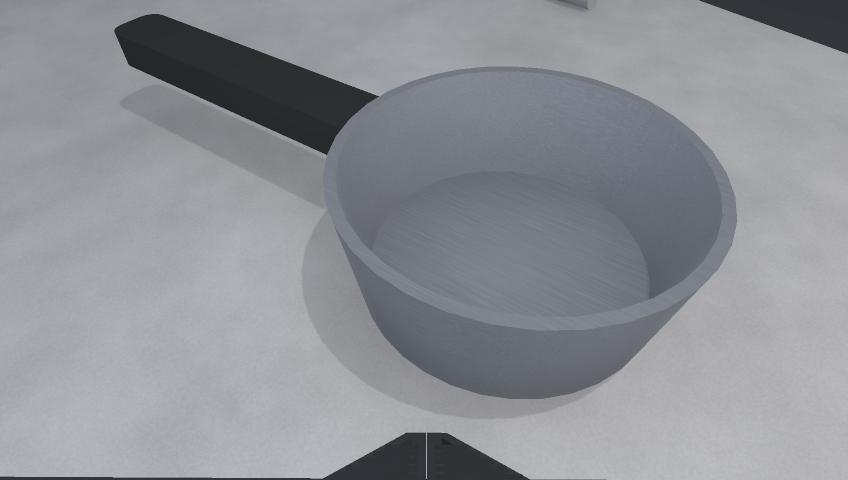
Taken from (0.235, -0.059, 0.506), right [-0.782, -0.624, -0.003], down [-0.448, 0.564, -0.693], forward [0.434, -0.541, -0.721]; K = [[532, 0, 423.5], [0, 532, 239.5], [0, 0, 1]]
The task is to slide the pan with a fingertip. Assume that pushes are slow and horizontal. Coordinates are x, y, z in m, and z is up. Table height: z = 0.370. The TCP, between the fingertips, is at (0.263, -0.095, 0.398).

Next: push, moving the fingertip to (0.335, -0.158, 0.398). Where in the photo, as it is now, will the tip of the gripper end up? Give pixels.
(374, 161)

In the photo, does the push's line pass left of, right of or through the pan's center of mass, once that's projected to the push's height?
Left of it

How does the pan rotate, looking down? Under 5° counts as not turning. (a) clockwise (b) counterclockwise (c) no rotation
a

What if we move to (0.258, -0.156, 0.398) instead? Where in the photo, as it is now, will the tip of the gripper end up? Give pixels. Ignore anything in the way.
(586, 277)
